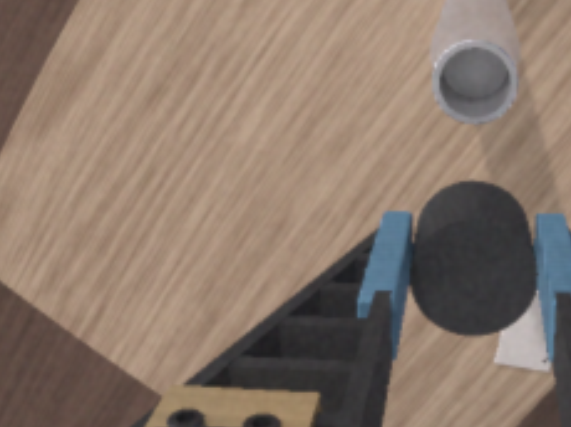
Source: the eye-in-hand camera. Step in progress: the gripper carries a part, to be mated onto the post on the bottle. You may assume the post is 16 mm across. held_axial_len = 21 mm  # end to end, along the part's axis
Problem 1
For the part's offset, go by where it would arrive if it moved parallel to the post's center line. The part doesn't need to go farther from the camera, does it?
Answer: No, it doesn't.

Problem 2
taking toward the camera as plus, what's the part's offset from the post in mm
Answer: -29 mm

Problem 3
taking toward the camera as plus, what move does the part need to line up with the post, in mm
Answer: +29 mm
